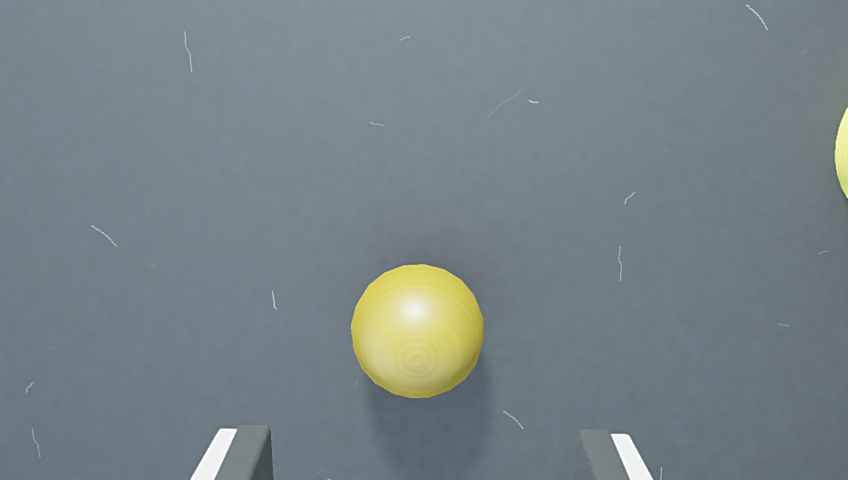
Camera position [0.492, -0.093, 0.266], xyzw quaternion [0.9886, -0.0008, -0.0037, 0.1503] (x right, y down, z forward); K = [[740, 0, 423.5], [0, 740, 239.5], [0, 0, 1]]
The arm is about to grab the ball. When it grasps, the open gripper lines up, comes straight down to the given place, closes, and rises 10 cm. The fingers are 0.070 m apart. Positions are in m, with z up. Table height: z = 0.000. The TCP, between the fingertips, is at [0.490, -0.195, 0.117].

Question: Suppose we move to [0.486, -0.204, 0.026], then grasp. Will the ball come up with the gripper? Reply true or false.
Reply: true
